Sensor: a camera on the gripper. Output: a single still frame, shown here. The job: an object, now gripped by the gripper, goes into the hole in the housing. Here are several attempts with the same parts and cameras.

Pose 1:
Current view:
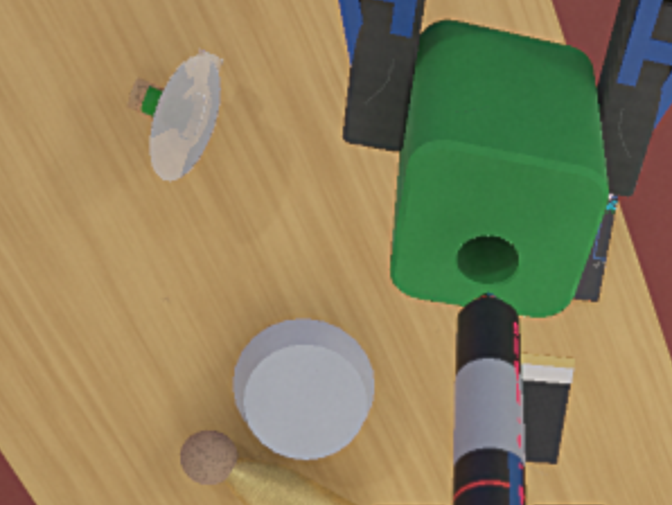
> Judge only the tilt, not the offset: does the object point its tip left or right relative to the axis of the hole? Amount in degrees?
0°
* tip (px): (488, 297)
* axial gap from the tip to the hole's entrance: 7.7 mm

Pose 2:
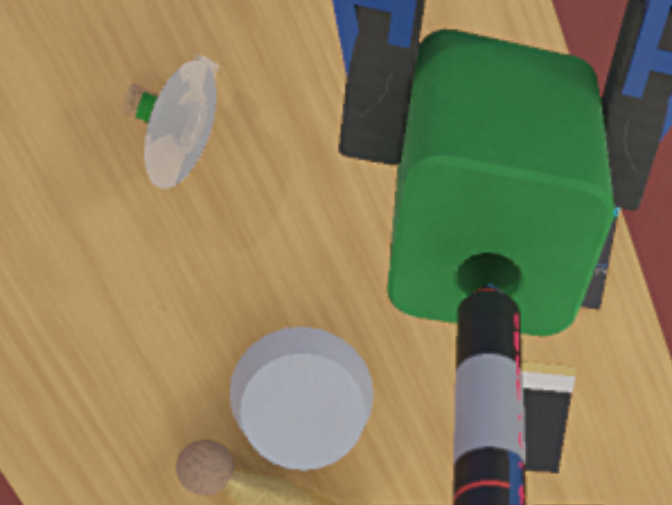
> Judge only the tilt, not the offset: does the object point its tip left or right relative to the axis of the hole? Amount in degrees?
0°
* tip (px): (488, 288)
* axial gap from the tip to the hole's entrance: 1.8 mm
